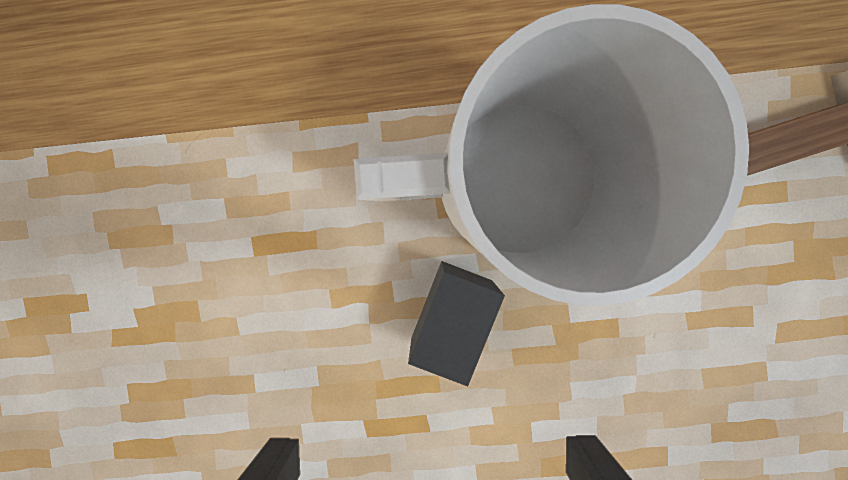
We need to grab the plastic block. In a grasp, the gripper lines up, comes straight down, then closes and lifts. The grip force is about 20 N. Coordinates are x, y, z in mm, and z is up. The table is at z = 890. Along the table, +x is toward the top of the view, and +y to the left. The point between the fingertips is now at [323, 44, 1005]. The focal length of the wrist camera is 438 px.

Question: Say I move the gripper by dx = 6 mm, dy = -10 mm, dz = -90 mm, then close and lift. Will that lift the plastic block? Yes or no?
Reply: Yes

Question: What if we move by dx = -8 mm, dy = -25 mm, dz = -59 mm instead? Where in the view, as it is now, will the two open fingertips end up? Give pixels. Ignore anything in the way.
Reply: [410, 387] and [582, 385]

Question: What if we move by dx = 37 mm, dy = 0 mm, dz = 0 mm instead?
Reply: [296, 308] and [569, 305]

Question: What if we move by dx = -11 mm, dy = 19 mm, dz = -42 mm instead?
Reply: [281, 418] and [471, 416]

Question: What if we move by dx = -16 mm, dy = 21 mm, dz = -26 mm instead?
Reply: [257, 456] and [469, 454]
